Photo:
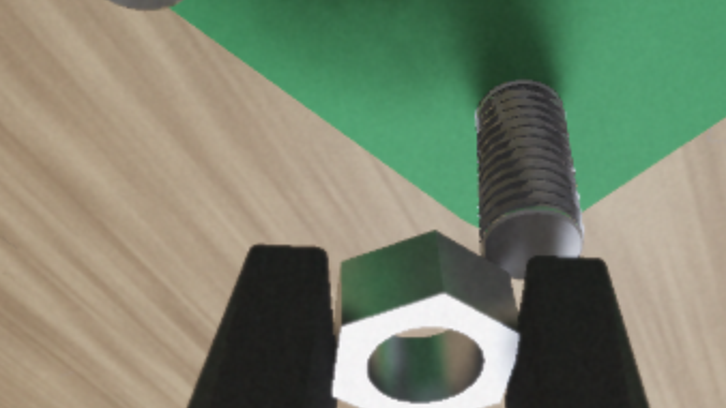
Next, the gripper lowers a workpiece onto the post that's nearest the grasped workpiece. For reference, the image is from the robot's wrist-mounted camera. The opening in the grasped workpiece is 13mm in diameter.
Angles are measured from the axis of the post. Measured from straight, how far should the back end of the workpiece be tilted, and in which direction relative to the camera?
3.6°, away from the camera
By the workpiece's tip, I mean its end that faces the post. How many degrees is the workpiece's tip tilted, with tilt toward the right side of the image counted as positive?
-6.0°
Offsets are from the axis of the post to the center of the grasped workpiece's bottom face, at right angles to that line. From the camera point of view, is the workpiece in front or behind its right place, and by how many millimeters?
Behind, 5.6 mm
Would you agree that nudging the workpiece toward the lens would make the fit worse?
No
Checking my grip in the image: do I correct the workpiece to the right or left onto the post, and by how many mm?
Right, 13.2 mm
